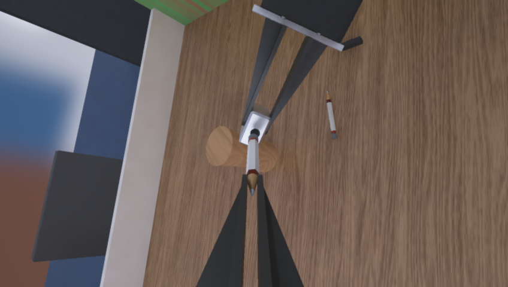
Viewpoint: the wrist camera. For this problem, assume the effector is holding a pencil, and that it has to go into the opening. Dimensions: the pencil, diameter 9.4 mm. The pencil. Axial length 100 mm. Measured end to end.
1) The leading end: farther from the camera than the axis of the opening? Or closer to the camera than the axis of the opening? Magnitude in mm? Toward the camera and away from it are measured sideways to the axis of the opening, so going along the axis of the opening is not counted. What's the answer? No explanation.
closer, 1 mm
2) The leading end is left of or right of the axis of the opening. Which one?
left
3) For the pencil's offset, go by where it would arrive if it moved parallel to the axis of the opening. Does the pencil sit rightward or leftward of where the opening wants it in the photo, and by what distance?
Leftward, 2 mm
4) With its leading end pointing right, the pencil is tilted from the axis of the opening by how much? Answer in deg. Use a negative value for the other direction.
0
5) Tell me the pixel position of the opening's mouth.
(255, 133)
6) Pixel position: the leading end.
(253, 138)
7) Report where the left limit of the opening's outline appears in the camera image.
(250, 133)
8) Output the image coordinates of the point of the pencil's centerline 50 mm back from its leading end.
(252, 160)
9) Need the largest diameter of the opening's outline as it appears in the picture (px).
10 px
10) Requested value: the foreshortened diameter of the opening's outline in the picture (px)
9 px
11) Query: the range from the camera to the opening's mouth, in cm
27.5 cm
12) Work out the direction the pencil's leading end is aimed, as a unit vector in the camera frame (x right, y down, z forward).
[0.00, -0.36, 0.93]
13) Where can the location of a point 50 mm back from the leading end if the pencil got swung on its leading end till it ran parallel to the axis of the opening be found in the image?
(252, 160)
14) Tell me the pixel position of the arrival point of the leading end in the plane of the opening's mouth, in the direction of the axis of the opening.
(253, 132)
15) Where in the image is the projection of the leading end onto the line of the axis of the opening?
(255, 139)
